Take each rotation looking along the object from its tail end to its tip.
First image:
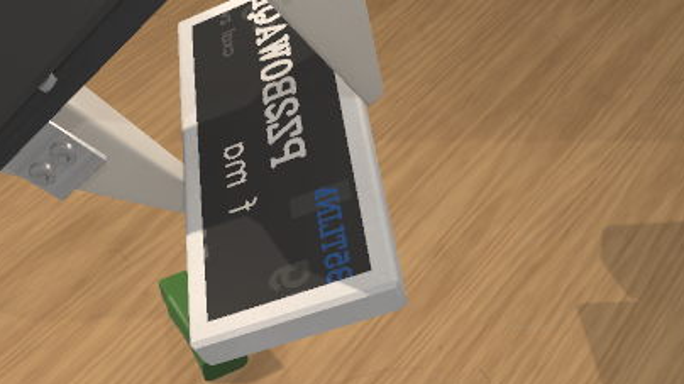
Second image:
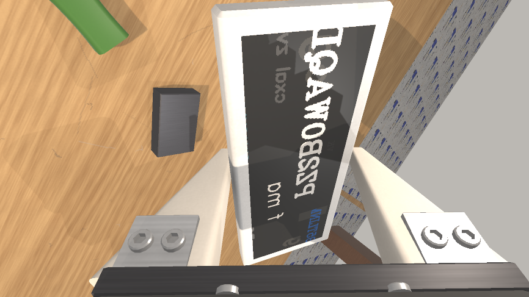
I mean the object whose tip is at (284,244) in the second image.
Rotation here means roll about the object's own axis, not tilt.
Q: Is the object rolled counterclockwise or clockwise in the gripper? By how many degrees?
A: 19° counterclockwise
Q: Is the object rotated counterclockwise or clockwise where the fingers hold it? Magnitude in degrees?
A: 19° counterclockwise
